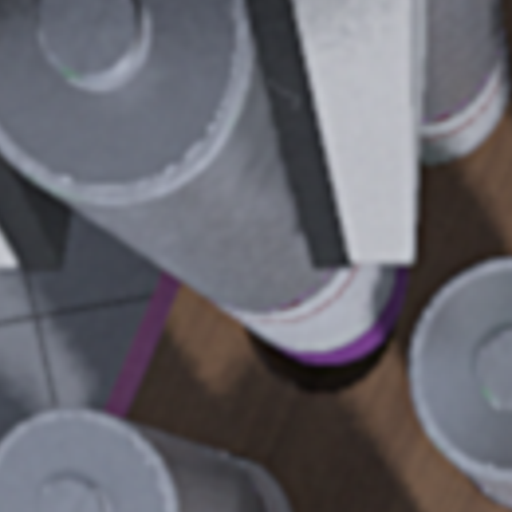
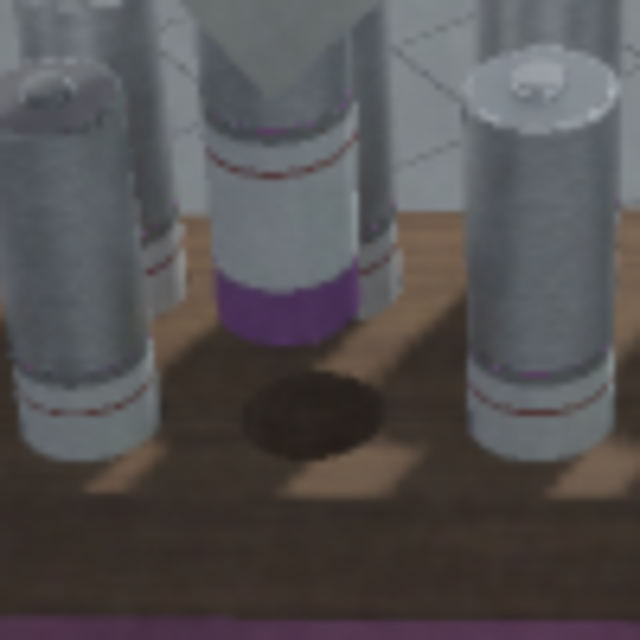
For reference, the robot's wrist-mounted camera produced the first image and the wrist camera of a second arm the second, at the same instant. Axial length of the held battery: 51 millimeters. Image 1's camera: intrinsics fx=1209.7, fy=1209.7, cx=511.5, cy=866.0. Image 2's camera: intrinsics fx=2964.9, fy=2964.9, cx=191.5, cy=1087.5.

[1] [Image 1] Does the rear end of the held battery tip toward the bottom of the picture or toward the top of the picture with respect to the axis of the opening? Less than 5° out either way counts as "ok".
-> ok

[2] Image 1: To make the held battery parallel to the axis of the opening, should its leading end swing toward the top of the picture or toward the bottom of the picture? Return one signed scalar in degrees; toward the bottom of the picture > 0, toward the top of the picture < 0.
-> 0.6
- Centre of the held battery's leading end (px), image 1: (325, 274)
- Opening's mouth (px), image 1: (319, 311)
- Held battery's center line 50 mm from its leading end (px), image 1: (98, 31)
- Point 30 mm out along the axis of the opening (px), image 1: (236, 225)
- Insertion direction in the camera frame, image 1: [0.04, -0.24, 0.97]
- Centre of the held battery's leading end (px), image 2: (288, 305)
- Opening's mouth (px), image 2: (313, 415)
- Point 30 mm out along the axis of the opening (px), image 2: (294, 151)
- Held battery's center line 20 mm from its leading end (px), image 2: (278, 124)
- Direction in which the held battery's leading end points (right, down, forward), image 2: [0.07, 0.65, 0.76]
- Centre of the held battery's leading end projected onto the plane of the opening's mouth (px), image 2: (295, 402)
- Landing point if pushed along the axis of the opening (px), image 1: (349, 303)
